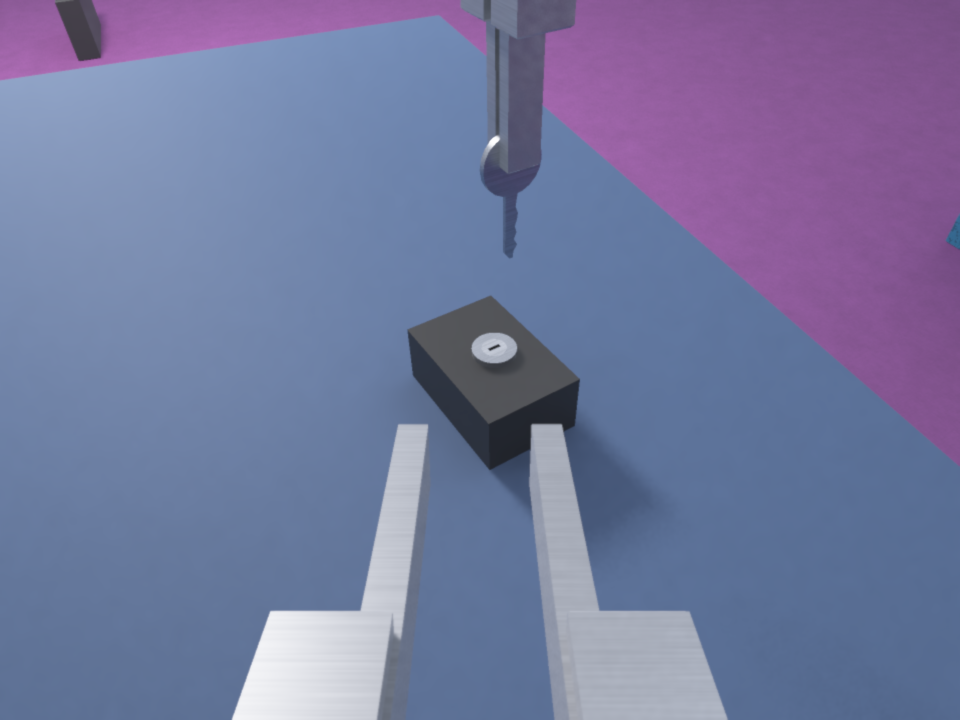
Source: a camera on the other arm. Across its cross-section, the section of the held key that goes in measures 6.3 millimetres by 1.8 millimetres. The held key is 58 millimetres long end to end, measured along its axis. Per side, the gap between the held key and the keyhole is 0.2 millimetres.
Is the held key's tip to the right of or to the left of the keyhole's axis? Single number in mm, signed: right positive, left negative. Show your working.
Lower end at [510, 256], keyhole at [494, 347]
Gap along the axis ≈ 52.1 mm
Pushed straight in, it lands at [509, 345]
Its miss has a component of 15.0 px right
Scale that way ≈ 2.05 px/mm
Offset = 15.0 / 2.05 = 7.3 mm
Answer: 7.3
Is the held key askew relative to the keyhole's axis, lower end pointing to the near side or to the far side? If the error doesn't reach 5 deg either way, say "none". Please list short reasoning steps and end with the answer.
If it were straight, the held key would be seen about 55° from end-on
It's seen about 55° from end-on
Its top leans 55 - 55 = 0°
Answer: none
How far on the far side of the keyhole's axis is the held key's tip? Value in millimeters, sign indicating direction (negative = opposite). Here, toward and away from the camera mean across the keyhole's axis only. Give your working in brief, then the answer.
Lower end at [510, 256], keyhole at [494, 347]
Gap along the axis ≈ 52.1 mm
Pushed straight in, it lands at [509, 345]
Its miss has a component of 1.9 px to the far side
Scale that way ≈ 1.37 px/mm
Offset = 1.9 / 1.37 = 1.4 mm
Answer: 1.4
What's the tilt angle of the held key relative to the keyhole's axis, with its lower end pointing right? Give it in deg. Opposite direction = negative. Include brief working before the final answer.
Lower end at [510, 256]
30 mm back along its center line: [510, 195]
If it were straight, that would be at [510, 195]
The difference has a component of 0.0 px left
At about 2.46 px/mm, that's 0.0 / 2.46 = 0.0 mm
Its top leans asin(0.0 / 30) = 0° that way
Answer: 0
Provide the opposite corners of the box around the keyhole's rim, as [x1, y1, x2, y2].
[487, 343, 501, 351]
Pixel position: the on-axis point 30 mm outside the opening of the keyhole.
[493, 298]
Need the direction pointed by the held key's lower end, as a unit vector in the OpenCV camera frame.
[0.02, 0.73, 0.68]
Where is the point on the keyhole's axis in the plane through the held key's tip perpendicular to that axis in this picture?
[493, 258]
